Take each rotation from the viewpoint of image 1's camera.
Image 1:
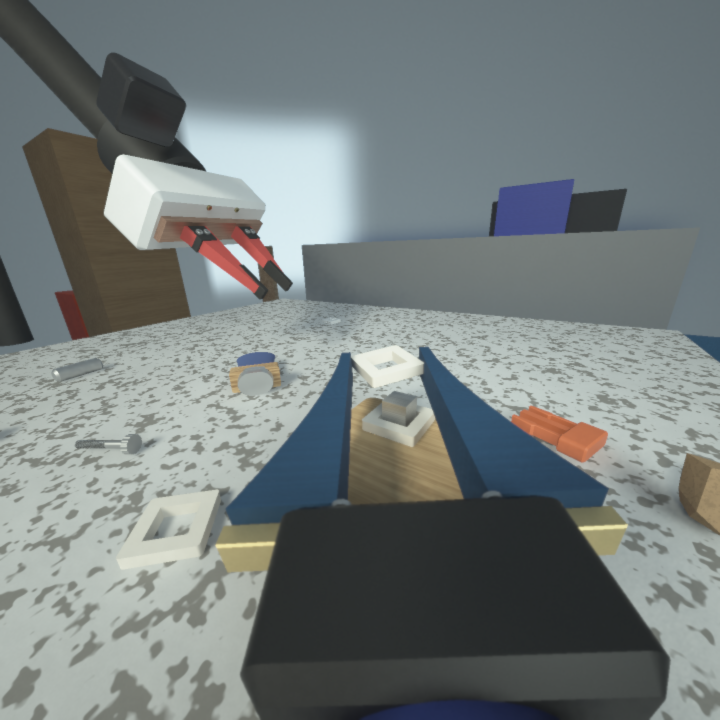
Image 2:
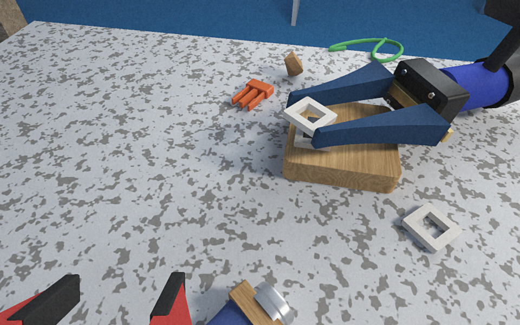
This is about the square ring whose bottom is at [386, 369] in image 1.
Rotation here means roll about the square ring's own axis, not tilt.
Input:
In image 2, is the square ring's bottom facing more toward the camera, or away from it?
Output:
away
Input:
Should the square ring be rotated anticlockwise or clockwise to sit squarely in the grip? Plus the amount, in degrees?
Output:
clockwise, 23.5°
